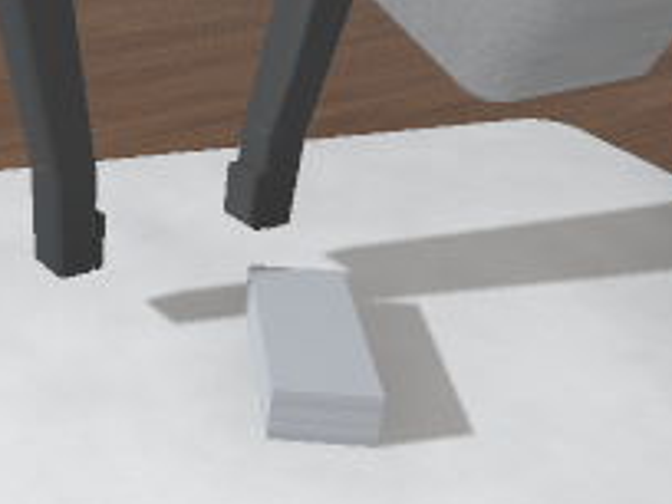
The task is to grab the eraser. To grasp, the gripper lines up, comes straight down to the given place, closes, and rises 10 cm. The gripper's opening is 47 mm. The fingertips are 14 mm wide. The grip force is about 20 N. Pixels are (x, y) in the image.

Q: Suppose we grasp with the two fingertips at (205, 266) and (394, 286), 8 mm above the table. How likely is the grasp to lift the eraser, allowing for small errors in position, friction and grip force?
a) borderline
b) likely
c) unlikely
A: a
